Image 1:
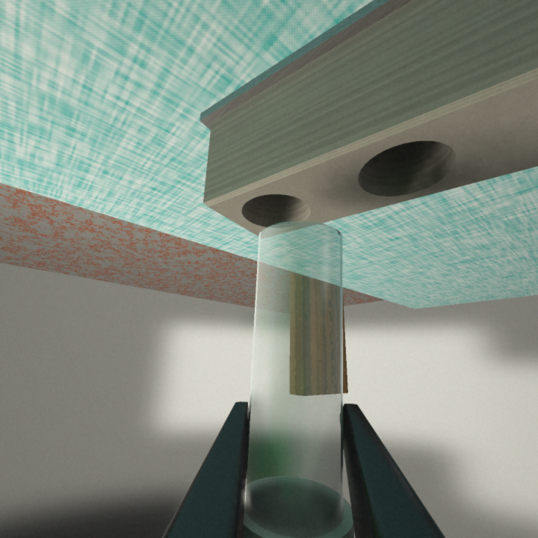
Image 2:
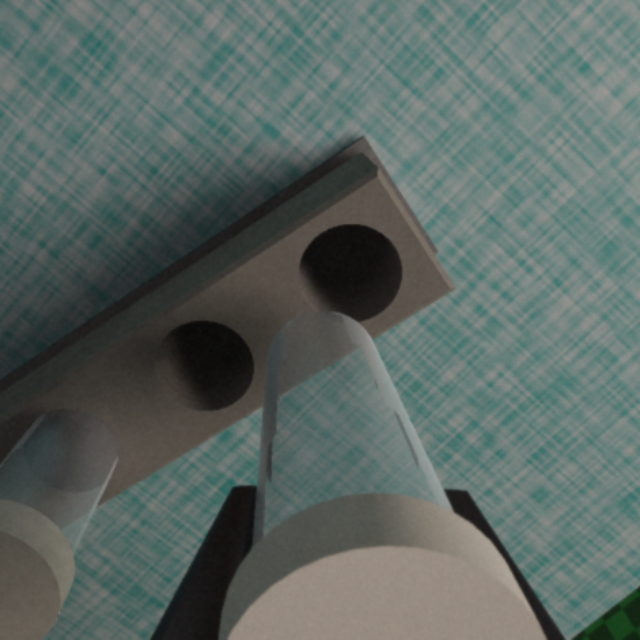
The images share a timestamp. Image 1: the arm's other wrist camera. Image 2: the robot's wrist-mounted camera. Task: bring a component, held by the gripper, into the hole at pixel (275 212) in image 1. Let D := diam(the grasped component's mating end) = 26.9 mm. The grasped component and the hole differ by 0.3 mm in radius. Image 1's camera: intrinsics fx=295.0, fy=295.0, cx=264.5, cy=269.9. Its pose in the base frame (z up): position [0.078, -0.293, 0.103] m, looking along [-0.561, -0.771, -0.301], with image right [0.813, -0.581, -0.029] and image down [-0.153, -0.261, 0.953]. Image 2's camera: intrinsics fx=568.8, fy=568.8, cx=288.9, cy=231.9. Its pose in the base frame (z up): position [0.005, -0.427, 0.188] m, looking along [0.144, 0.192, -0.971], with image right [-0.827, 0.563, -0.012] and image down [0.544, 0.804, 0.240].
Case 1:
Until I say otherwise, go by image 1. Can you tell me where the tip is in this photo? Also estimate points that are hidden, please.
(300, 234)
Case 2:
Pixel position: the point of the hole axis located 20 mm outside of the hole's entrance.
(274, 259)
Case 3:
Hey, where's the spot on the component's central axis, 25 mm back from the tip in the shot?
(297, 311)
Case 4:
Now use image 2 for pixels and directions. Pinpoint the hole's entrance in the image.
(350, 274)
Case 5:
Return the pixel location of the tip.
(321, 363)
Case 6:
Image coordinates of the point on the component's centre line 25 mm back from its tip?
(330, 409)
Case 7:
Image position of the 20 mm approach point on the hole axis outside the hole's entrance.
(358, 301)
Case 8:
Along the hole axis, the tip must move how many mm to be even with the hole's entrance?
17.1 mm
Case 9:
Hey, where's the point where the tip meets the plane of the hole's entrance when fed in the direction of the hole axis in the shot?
(319, 334)
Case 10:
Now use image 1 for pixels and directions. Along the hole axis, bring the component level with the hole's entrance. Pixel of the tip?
(299, 189)
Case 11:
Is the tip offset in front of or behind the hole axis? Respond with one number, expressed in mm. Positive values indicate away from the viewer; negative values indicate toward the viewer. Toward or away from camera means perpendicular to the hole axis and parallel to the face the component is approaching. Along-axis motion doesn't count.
-16.6
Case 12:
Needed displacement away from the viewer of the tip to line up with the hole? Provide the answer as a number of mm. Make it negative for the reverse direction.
16.6
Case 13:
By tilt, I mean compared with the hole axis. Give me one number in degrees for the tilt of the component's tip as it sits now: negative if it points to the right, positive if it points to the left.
-2°
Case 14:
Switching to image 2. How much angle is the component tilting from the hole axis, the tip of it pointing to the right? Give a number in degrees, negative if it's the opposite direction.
-2
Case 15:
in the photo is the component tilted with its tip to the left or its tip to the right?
left
